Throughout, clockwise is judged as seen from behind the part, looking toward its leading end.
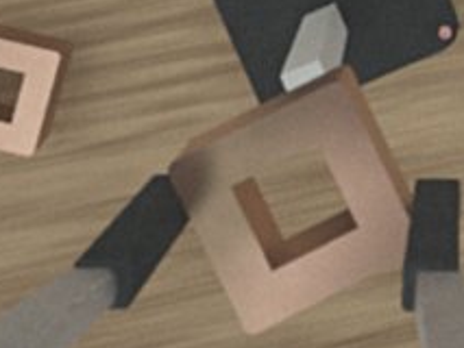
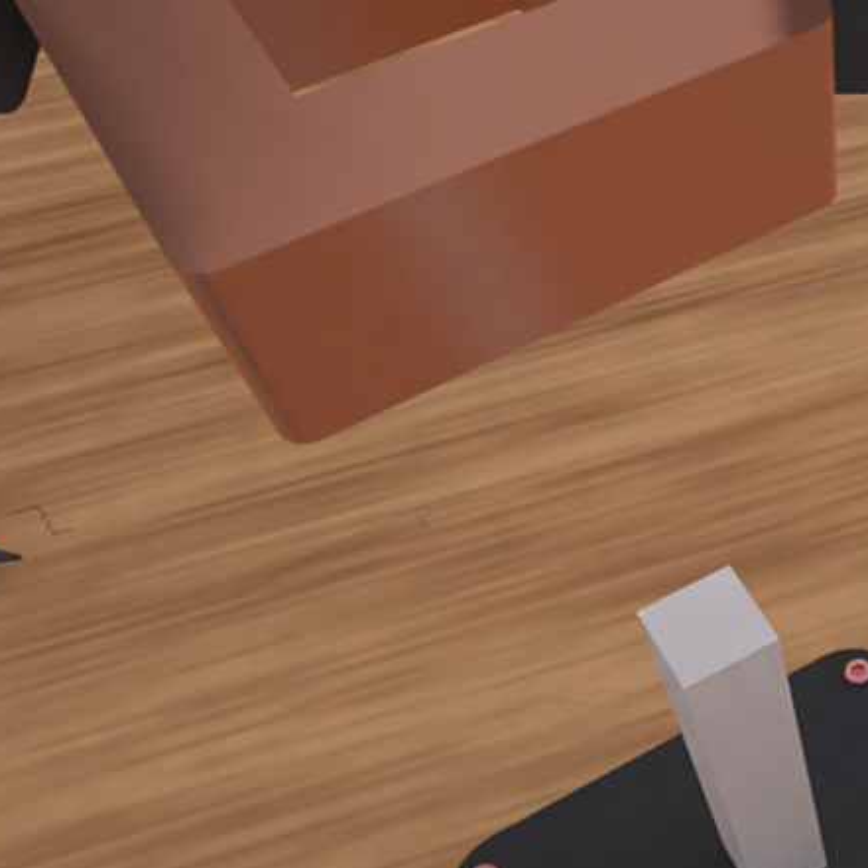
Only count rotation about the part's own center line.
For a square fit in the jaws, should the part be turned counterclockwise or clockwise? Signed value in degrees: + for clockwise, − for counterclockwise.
27
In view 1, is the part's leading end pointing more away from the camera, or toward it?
away
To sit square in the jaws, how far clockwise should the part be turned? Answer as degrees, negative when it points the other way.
27
